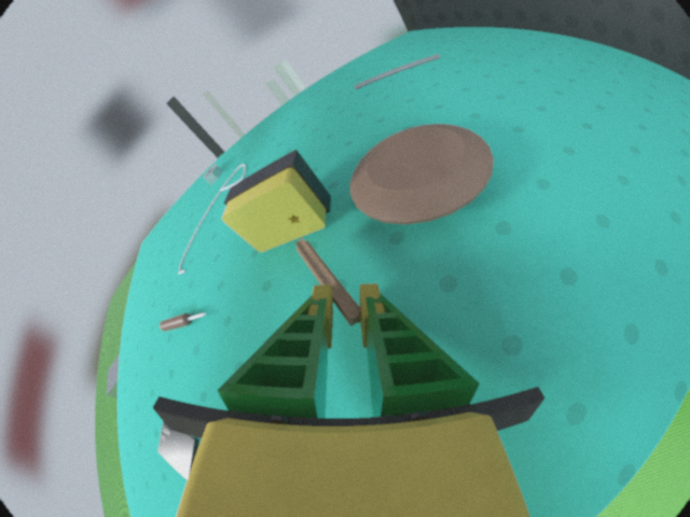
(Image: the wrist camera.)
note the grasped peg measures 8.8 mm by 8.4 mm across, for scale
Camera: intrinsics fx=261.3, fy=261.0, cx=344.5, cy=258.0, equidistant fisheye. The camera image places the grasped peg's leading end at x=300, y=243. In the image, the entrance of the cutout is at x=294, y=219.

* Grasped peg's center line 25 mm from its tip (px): x=317, y=266
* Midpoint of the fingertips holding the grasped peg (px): x=346, y=299
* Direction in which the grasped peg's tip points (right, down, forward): [-0.50, -0.56, 0.67]
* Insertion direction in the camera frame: [-0.02, -0.81, 0.59]
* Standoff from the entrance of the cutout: 2.44 cm
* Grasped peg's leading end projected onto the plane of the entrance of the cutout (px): x=304, y=215
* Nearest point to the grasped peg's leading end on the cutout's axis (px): x=290, y=246
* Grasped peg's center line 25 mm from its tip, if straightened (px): x=297, y=277

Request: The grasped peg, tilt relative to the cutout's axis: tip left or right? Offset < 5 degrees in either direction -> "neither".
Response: Left

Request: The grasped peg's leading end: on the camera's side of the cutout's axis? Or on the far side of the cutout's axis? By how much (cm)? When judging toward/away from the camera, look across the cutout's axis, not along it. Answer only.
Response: 0.46 cm to the camera's side

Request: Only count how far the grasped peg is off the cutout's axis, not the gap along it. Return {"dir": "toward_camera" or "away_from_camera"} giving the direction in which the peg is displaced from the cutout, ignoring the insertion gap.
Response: {"dir": "toward_camera"}

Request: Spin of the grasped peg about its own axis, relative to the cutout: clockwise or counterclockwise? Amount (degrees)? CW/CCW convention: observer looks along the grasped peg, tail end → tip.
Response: Can't tell exactly from this view: somewhere between 36 degrees clockwise and 7 degrees clockwise. A closer look or another angle would help.

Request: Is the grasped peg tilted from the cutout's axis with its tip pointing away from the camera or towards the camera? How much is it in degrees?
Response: 20 degrees away

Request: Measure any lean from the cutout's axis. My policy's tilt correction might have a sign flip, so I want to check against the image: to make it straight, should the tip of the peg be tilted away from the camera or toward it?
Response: The tip should be tilted toward the camera.

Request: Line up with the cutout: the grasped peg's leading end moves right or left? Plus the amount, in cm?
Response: 0.62 cm left
